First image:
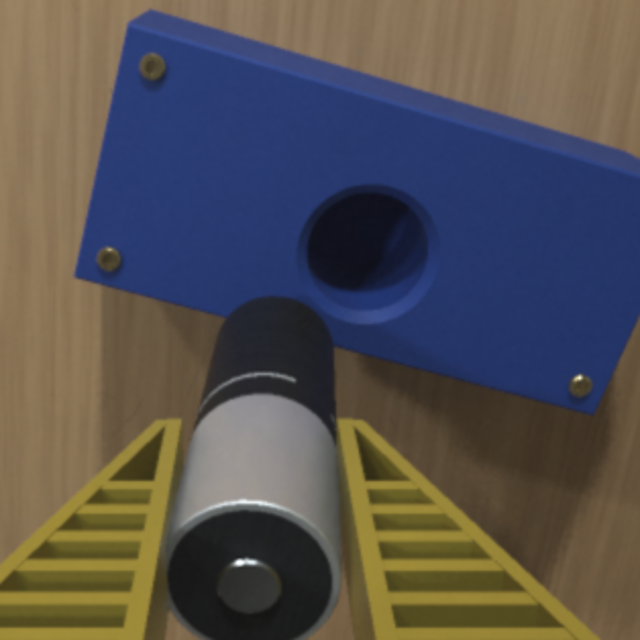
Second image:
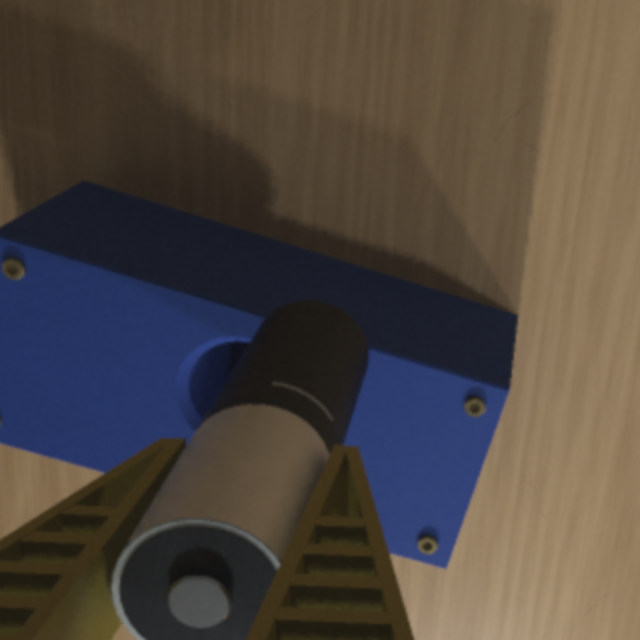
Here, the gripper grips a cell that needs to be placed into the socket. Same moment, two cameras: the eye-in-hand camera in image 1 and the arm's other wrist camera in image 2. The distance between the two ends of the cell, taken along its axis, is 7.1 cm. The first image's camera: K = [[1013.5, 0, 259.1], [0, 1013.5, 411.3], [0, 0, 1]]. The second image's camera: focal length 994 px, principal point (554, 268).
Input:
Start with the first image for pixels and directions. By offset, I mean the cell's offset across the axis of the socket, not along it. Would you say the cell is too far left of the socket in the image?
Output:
Yes

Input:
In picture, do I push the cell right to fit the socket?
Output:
Yes
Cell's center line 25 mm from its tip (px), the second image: (283, 416)
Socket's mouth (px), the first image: (368, 256)
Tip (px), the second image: (311, 352)
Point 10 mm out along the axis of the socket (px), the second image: (224, 420)
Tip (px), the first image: (274, 351)
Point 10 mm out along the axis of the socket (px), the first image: (374, 272)
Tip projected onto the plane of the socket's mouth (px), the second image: (323, 332)
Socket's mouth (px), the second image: (241, 396)
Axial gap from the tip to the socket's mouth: 9.5 mm

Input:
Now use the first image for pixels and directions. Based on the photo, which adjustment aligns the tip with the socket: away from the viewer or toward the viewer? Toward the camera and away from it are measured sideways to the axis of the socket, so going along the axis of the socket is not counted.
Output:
Toward

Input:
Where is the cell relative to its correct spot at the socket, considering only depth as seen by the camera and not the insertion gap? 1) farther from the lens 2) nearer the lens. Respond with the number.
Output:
1
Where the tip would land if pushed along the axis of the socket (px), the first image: (273, 333)

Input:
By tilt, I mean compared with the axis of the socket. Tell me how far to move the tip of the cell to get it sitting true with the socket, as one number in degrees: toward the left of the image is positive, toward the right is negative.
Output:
3°
